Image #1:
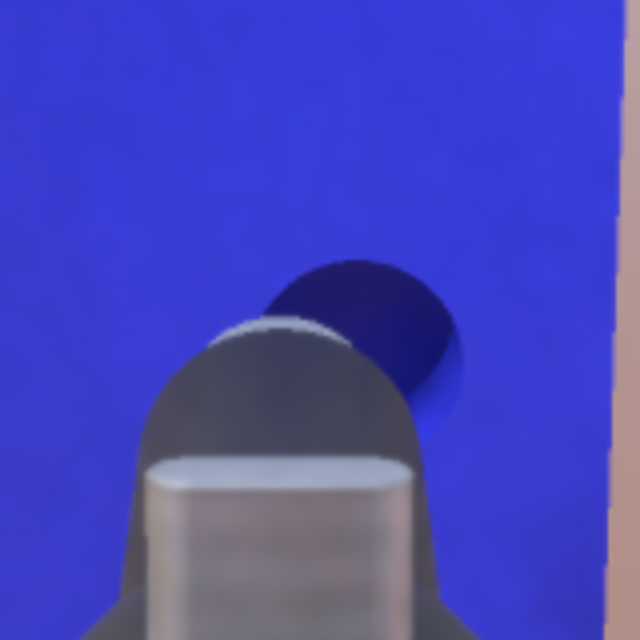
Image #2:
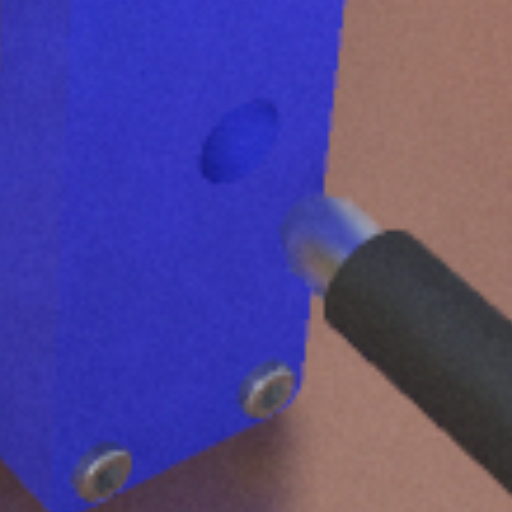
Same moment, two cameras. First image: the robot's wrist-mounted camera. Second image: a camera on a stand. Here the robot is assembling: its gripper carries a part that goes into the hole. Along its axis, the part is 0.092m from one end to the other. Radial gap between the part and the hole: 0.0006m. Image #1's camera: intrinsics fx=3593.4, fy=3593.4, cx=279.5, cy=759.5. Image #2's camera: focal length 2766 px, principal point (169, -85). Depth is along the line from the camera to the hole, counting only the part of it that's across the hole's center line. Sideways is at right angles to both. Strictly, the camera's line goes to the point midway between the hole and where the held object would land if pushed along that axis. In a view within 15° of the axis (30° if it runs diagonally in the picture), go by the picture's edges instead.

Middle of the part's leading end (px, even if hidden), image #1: (279, 399)
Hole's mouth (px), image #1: (356, 365)
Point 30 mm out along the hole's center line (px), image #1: (373, 580)
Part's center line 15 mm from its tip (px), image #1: (279, 510)
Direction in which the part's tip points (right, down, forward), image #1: [0.00, -0.36, 0.93]
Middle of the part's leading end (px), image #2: (303, 218)
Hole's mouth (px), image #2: (240, 142)
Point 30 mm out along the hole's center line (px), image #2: (452, 332)
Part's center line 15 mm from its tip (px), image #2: (412, 317)
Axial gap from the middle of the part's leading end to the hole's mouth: 13.3 mm
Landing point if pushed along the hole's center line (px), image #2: (213, 137)
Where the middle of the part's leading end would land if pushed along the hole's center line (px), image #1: (279, 318)
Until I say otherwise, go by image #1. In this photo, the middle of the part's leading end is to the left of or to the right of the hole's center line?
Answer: Left
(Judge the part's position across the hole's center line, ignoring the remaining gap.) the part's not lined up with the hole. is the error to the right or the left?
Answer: to the left
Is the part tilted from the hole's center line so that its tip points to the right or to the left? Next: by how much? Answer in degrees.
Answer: 0.0°
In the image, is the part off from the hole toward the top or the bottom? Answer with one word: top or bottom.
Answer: top
